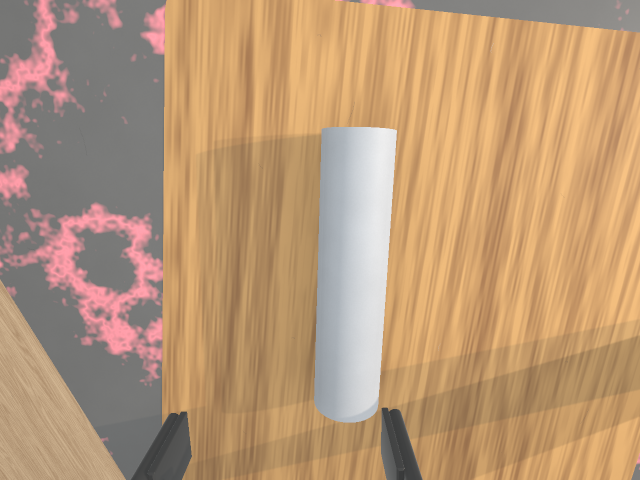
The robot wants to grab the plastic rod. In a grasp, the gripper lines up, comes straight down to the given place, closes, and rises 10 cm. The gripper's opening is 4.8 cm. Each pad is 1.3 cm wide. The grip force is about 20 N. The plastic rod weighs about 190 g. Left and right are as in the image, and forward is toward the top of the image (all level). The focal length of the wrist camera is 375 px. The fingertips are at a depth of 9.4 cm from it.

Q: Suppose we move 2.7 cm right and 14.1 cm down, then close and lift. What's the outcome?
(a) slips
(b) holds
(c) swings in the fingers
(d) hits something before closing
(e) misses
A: b

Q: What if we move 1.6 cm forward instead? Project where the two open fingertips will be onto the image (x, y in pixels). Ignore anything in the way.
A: [185, 376] and [383, 372]

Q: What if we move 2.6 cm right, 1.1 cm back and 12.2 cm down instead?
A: [307, 299] and [391, 297]

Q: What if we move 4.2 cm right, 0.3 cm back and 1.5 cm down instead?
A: [352, 407] and [518, 403]

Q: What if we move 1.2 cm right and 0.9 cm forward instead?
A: [237, 403] and [432, 399]

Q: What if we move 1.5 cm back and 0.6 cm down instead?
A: [201, 464] and [375, 460]

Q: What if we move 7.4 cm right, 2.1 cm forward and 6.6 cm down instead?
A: [420, 274] and [537, 272]

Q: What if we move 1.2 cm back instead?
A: [193, 473] and [379, 469]

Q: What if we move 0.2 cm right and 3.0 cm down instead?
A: [226, 369] and [372, 366]
